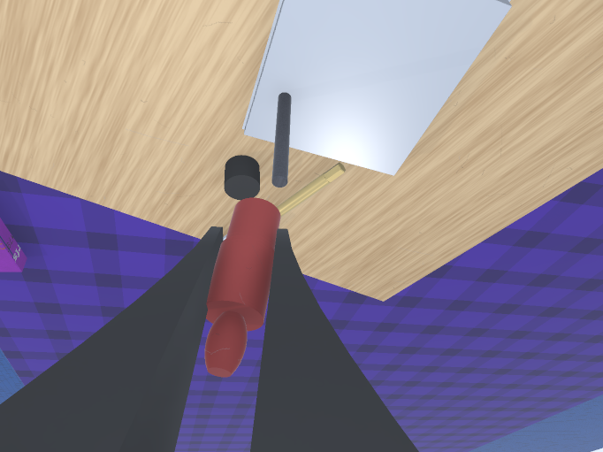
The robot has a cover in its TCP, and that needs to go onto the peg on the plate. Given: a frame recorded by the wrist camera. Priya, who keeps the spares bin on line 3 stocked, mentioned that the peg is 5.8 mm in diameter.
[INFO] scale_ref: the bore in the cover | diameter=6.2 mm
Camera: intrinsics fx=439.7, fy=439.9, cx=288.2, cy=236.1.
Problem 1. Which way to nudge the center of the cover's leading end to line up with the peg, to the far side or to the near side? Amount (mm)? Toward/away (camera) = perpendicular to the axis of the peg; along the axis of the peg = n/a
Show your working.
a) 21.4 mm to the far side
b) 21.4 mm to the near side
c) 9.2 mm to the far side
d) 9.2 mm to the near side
Leading end at (257, 213), peg at (279, 182)
Gap along the axis ≈ 23.7 mm
Pushed straight on, it lands at (262, 161)
Its miss has a component of 19.6 px to the near side
Scale that way ≈ 2.13 px/mm
Offset = 19.6 / 2.13 = 9.2 mm
Answer: c
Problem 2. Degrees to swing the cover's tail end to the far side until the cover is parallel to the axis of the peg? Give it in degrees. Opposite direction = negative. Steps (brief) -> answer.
If it were straight, the cover would be seen about 48° from end-on
It's seen about 50° from end-on
Its tail end leans 50 - 48 = 2° to the far side, so its leading end points to the near side
Answer: -2
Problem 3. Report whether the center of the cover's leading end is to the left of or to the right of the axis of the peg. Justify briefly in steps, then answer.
Leading end at (257, 213), peg at (279, 182)
Gap along the axis ≈ 23.7 mm
Pushed straight on, it lands at (262, 161)
Its miss has a component of 18.4 px left
Scale that way ≈ 2.87 px/mm
Offset = 18.4 / 2.87 = 6.4 mm
Answer: left
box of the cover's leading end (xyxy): [234, 197, 280, 228]
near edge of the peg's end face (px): (280, 178)
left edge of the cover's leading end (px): (234, 209)
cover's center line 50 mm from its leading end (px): (219, 370)
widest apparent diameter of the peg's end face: 13 px
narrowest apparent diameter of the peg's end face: 9 px
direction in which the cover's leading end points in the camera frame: [0.14, -0.78, 0.61]
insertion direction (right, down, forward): [0.03, -0.77, 0.63]
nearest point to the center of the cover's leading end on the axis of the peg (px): (276, 233)
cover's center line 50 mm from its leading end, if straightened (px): (242, 371)
